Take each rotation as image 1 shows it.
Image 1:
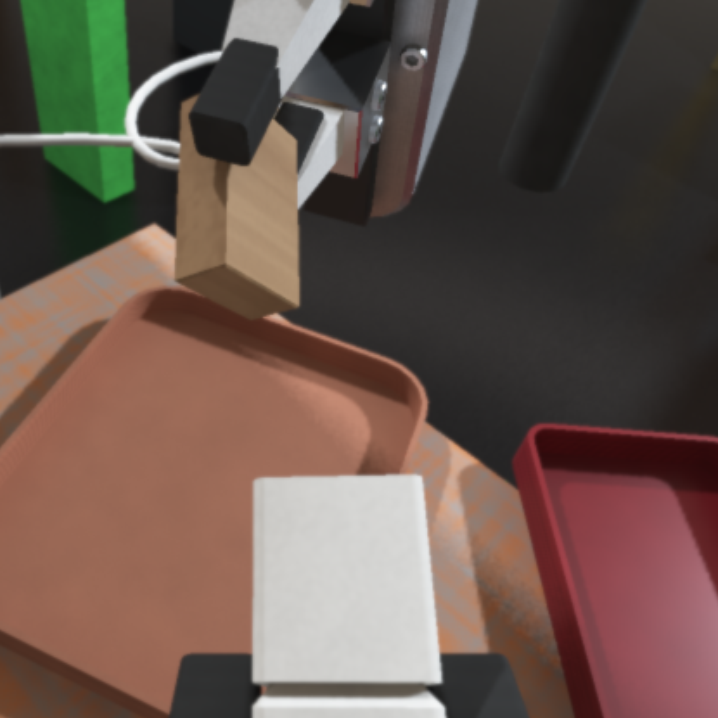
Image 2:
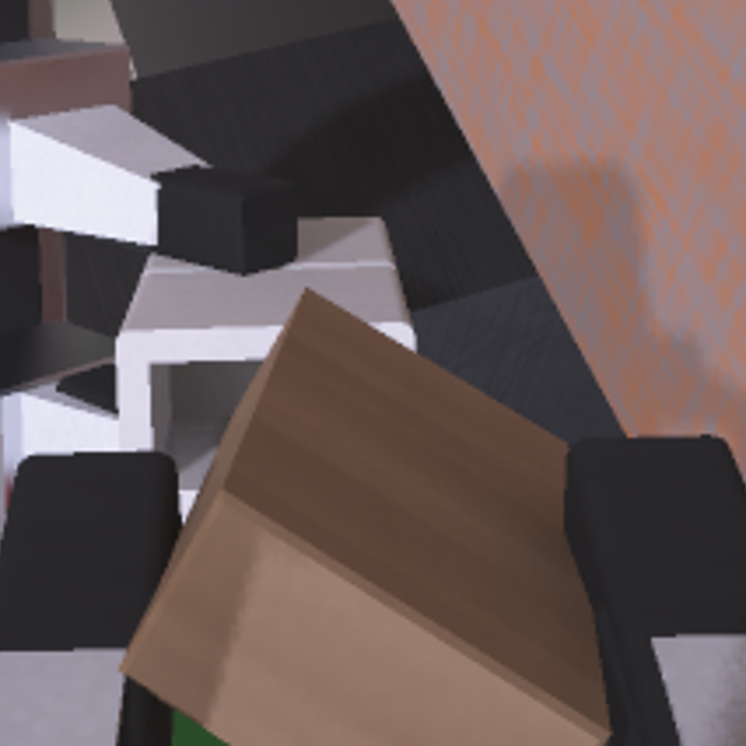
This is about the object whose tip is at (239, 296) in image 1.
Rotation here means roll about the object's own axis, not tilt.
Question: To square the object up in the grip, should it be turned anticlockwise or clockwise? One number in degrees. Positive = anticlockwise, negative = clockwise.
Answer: -31
